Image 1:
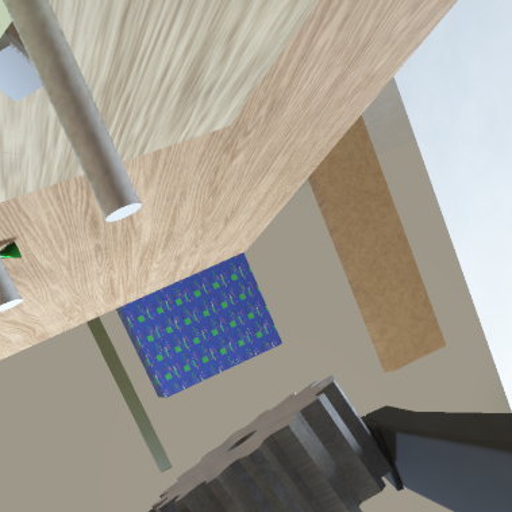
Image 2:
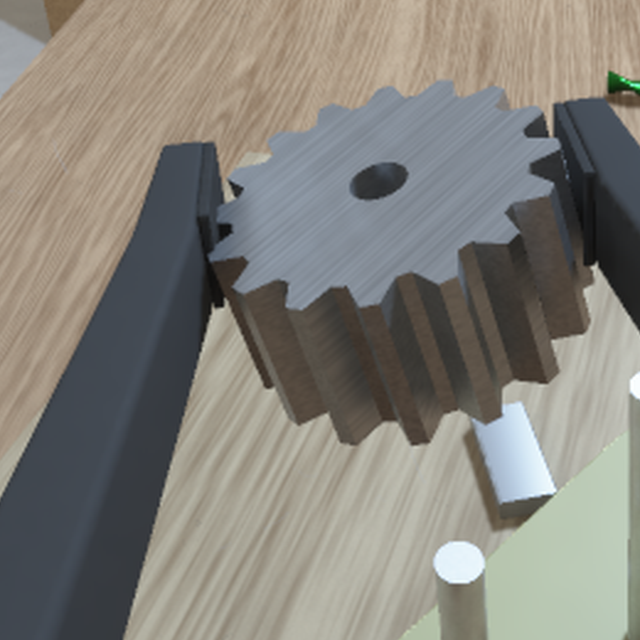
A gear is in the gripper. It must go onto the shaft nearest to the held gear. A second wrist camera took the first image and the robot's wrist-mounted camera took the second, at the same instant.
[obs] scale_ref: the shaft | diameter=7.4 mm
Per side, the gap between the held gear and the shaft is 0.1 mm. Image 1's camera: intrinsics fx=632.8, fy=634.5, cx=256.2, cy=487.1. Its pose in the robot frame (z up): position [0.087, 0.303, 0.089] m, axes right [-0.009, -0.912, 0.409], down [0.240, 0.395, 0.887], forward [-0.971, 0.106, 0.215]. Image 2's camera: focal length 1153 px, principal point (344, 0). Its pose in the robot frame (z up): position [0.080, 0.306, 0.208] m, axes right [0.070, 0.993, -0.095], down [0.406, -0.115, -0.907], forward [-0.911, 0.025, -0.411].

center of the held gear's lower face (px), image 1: (241, 440)
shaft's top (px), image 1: (123, 212)
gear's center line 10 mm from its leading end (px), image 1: (269, 479)
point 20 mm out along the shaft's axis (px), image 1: (169, 311)
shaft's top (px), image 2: (459, 562)
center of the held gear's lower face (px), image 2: (422, 308)
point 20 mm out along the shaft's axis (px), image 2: (451, 463)
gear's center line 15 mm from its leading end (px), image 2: (391, 218)
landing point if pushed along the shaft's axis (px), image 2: (444, 570)
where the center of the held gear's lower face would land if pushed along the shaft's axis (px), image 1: (133, 205)

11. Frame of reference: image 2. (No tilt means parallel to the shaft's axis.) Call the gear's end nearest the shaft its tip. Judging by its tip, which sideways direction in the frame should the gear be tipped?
Left

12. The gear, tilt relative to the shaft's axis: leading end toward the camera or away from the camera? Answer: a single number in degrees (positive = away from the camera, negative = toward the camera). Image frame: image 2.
1.1

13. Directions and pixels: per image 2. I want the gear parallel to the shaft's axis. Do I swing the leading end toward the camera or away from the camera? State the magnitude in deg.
1.1° toward
